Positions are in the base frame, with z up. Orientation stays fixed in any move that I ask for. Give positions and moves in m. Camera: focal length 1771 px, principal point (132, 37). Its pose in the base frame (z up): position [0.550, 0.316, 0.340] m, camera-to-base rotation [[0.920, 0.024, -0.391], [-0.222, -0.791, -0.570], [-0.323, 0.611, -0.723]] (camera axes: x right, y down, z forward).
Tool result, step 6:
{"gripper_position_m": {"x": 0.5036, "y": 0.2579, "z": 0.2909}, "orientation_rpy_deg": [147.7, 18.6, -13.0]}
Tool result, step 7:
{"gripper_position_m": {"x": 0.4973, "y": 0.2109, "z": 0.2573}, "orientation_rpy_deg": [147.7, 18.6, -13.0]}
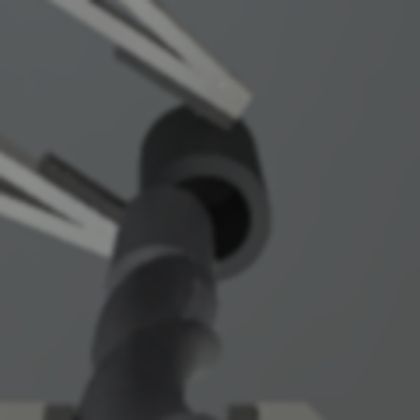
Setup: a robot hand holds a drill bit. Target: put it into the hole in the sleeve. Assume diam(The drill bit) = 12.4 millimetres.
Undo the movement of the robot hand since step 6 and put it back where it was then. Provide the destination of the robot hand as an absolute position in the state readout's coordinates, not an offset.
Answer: {"x": 0.5036, "y": 0.2579, "z": 0.2909}

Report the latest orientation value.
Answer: [147.7, 18.6, -13.0]
